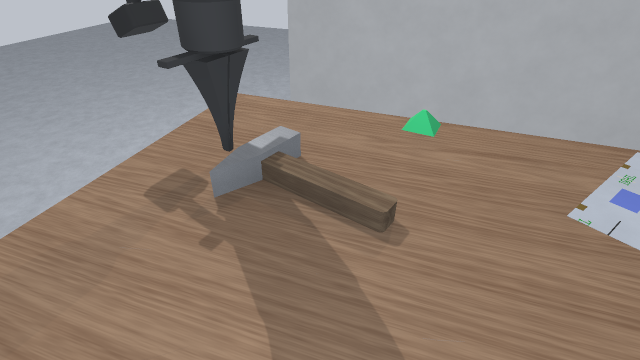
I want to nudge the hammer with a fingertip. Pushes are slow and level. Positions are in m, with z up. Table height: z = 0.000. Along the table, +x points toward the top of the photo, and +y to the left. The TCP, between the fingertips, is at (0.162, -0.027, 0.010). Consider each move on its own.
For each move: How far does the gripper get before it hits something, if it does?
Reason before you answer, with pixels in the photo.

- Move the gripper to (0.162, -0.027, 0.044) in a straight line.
Path of the gripper's tip: (228, 149) to (224, 123)
Height above the table: 0.010 m to 0.044 m
Nothing is in the way.
Answer: All the way

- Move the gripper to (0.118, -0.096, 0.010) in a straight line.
Path of the gripper's tip: (228, 149) to (283, 169)
Height above the table: 0.010 m to 0.010 m
After 0.028 m, a finger hits the hammer at (245, 143).
Answer: About 0.028 m

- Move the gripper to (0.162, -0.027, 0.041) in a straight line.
Path of the gripper's tip: (228, 149) to (225, 126)
Height above the table: 0.010 m to 0.041 m
Nothing is in the way.
Answer: All the way
